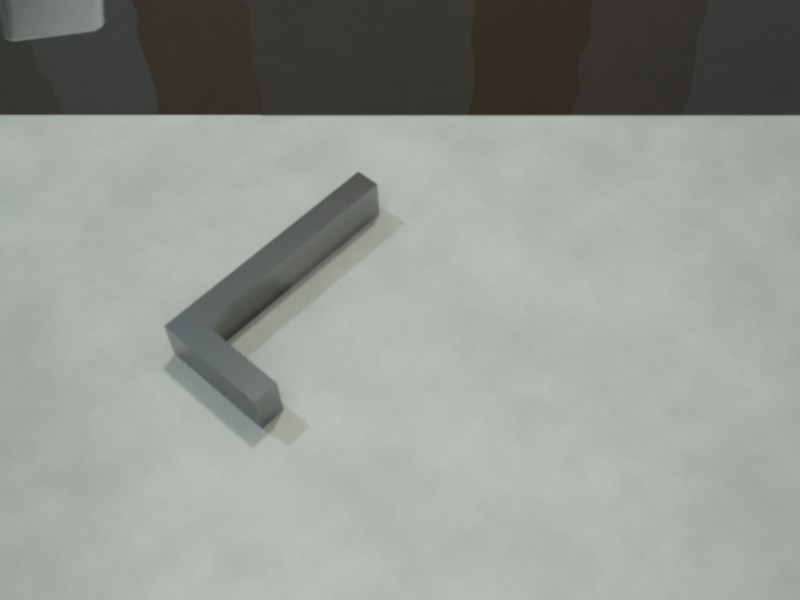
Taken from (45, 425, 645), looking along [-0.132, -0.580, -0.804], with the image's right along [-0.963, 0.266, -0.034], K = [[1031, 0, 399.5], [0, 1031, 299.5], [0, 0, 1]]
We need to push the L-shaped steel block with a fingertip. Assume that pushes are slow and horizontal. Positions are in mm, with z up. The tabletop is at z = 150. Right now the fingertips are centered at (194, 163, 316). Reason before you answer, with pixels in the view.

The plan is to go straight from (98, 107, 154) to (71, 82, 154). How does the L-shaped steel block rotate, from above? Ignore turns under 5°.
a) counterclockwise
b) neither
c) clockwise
Center of mass: (267, 294)
Path: (186, 406) to (225, 358)
The line of the push goes through the center of mass.
That leaves almost no lever to turn it.
Answer: b
